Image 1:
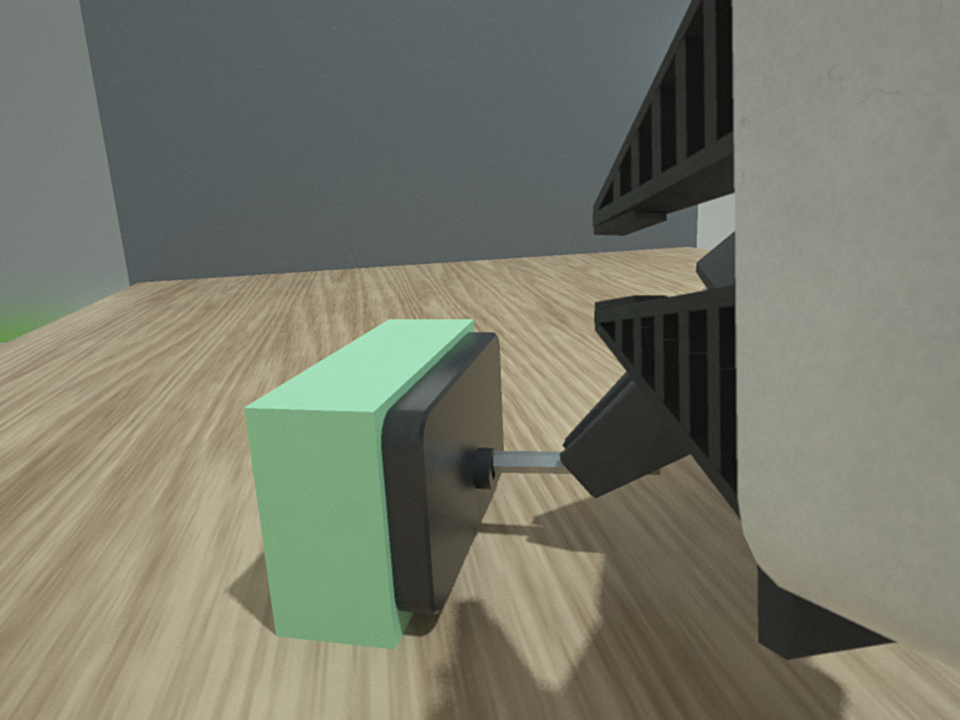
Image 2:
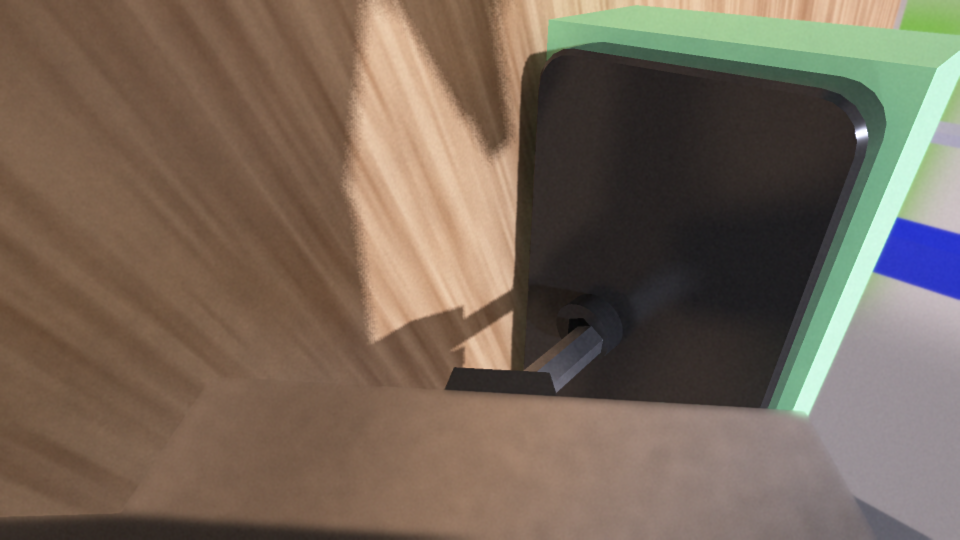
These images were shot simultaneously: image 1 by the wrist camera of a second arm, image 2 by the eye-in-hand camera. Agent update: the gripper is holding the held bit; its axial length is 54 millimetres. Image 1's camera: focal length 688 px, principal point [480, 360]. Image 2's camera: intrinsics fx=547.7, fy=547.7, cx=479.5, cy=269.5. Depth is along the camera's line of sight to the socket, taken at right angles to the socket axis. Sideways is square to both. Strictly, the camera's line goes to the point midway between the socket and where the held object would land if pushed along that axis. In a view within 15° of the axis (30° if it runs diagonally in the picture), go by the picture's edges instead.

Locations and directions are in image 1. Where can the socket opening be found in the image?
[493, 468]
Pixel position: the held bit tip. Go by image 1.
[494, 461]
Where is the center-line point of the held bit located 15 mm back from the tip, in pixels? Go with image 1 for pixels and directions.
[538, 462]
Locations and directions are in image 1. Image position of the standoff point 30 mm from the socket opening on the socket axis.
[582, 473]
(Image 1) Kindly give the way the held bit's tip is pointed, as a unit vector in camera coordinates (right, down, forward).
[-0.97, 0.02, 0.23]
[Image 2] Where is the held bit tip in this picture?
[590, 338]
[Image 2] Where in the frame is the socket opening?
[581, 332]
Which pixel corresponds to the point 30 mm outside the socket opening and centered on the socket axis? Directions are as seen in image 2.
[488, 403]
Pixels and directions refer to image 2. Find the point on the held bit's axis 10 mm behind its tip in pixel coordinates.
[564, 360]
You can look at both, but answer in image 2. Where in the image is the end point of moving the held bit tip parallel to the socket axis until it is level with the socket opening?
[591, 337]
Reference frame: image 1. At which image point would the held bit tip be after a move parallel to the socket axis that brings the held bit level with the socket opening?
[493, 461]
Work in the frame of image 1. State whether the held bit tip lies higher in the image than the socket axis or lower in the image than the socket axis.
higher
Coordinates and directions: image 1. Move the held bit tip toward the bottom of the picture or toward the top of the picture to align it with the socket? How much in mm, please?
2 mm down
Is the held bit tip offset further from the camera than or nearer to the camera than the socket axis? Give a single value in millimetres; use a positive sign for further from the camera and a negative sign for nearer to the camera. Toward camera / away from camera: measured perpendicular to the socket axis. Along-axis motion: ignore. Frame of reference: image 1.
-1
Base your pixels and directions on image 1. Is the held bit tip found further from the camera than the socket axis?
no
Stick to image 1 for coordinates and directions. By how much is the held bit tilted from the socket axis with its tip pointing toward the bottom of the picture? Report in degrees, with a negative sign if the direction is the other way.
2
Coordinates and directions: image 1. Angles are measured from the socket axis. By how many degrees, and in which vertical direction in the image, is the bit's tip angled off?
2° down
